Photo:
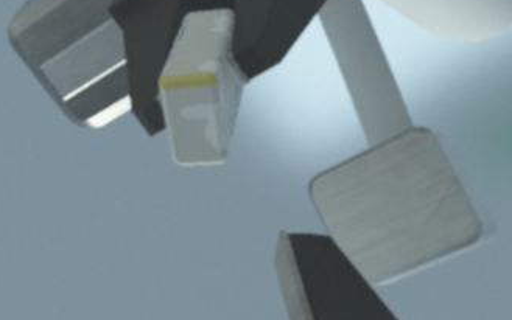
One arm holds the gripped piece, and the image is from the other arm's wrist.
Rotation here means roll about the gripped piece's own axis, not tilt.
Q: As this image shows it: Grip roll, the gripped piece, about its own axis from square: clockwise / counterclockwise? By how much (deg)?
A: 27° clockwise
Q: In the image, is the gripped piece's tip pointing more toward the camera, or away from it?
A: toward
